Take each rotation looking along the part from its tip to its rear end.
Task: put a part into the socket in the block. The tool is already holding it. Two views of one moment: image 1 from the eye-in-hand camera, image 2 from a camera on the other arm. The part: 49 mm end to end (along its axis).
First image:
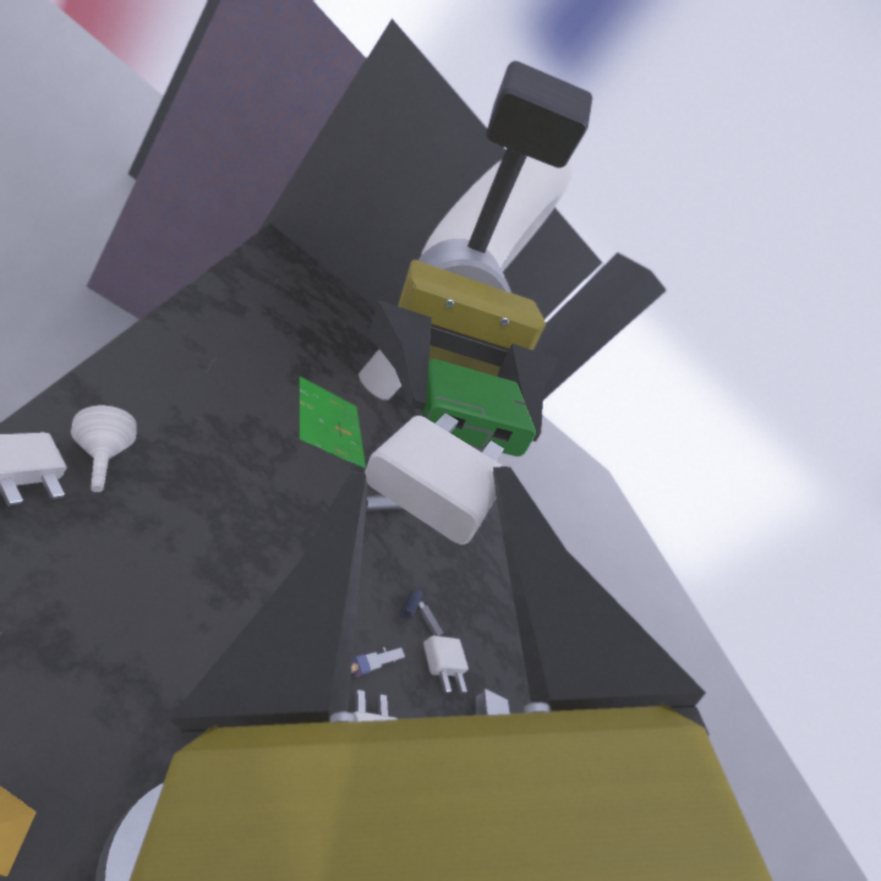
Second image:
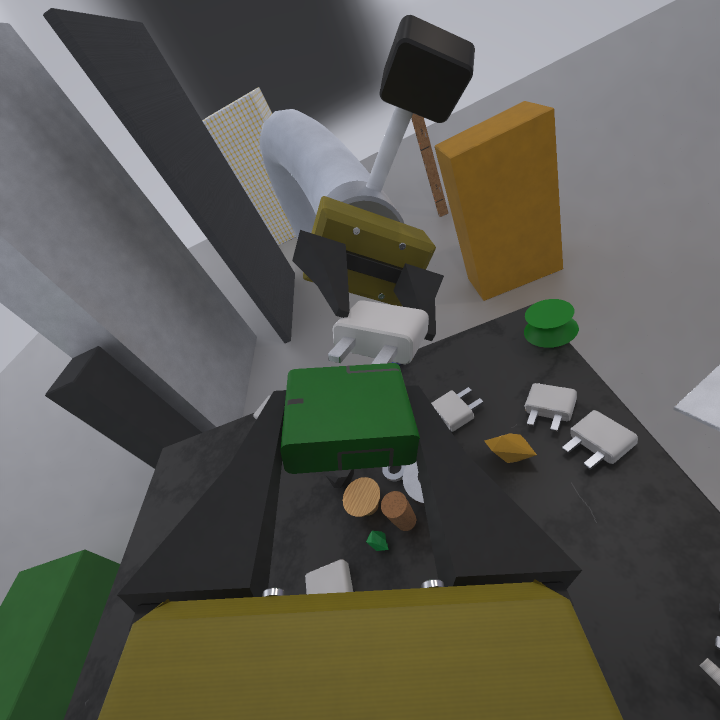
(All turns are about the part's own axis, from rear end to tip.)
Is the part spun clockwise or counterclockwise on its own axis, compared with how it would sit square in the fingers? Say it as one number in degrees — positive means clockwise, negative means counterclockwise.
-23
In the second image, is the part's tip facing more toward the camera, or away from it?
Toward
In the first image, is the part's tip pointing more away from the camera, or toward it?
Away
